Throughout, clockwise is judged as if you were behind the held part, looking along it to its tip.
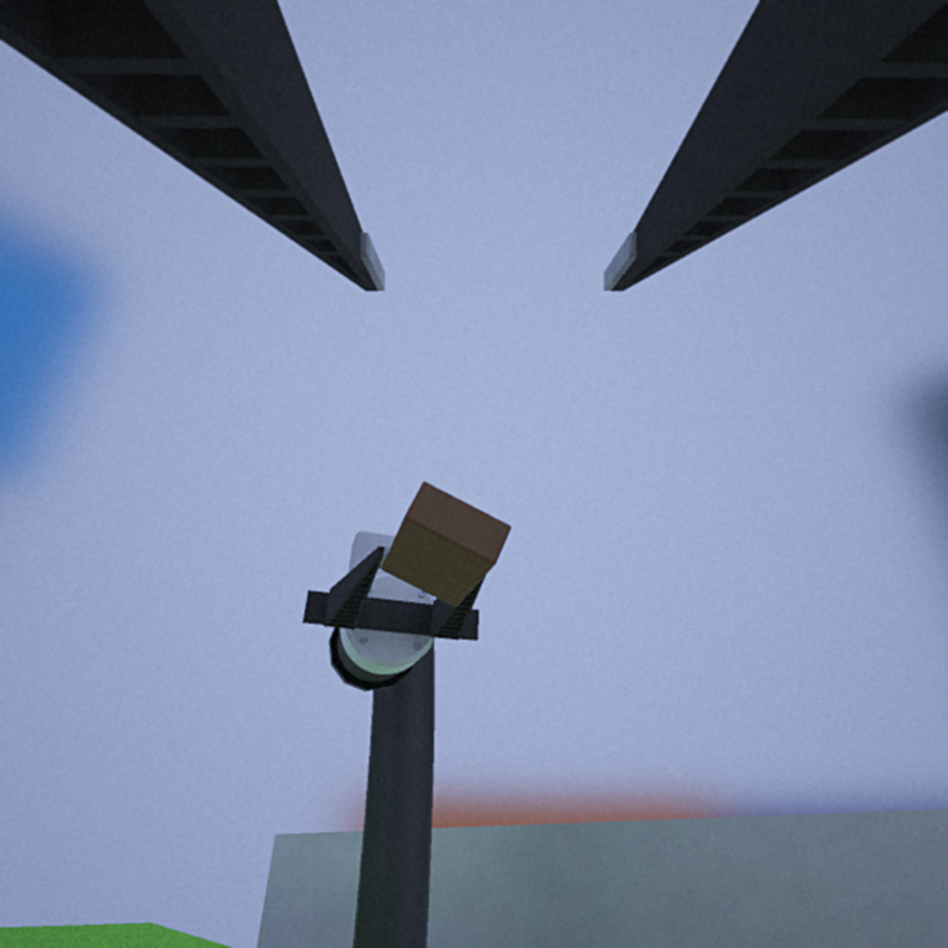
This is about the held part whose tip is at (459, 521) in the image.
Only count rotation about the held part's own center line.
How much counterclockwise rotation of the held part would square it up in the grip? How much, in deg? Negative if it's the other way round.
-21

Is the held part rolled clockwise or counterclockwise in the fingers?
Counterclockwise
